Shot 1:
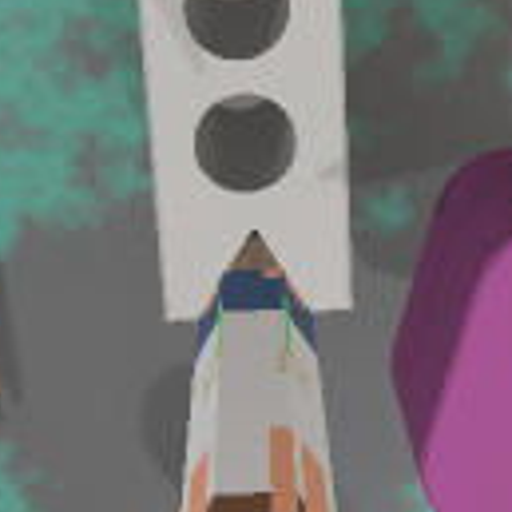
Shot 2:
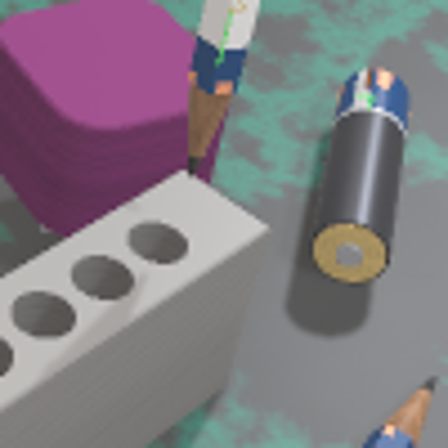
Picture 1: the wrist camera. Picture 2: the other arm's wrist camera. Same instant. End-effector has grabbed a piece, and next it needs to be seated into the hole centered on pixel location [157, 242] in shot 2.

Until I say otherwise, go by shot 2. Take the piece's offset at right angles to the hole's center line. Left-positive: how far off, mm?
-3.1 mm
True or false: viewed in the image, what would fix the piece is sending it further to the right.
False
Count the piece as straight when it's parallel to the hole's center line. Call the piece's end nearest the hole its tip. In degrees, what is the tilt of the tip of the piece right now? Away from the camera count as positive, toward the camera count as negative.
+3°
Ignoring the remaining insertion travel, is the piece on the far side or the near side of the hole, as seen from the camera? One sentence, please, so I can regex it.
It is on the far side.
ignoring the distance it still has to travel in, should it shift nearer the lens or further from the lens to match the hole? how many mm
nearer the lens, 5.6 mm
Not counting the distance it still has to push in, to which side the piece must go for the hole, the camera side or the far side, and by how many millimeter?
To the camera side, 5.6 mm.
